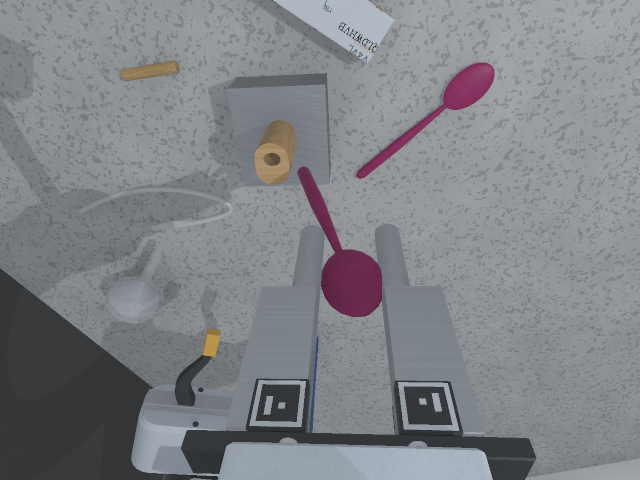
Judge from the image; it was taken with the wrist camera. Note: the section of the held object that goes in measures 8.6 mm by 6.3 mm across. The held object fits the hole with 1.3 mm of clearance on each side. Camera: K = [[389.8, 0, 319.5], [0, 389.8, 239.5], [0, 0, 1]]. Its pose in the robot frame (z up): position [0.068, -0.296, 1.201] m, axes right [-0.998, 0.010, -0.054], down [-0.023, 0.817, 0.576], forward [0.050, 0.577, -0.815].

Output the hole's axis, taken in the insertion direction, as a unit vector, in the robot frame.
[0.00, 0.00, -1.00]

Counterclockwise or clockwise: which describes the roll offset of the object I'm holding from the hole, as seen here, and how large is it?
Counterclockwise, 15°.

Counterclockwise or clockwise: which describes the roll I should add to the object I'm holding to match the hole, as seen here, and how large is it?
Clockwise, 15°.
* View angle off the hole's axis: 26 degrees
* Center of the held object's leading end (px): (302, 169)

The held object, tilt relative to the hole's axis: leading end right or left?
Left

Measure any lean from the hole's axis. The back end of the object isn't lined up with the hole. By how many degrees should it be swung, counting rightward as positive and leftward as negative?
-16°

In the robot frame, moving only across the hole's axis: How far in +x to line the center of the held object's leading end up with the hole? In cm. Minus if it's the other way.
2.03
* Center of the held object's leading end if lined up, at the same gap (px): (271, 161)
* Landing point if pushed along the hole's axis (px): (302, 167)
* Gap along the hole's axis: 0.24 cm

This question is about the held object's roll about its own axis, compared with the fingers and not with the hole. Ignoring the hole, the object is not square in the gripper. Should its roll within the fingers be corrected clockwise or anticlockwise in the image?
Clockwise

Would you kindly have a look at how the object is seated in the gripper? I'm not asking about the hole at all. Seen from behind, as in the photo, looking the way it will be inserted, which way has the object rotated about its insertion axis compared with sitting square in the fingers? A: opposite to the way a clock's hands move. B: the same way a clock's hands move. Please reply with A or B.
A
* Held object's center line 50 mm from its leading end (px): (319, 207)
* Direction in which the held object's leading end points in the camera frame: [-0.23, -0.58, 0.78]
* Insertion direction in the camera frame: [0.05, -0.58, 0.82]

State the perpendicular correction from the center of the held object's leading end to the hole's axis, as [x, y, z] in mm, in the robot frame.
[20.3, -5.8, 0.0]

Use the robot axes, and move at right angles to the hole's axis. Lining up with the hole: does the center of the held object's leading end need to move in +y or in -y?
-y
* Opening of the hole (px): (272, 159)
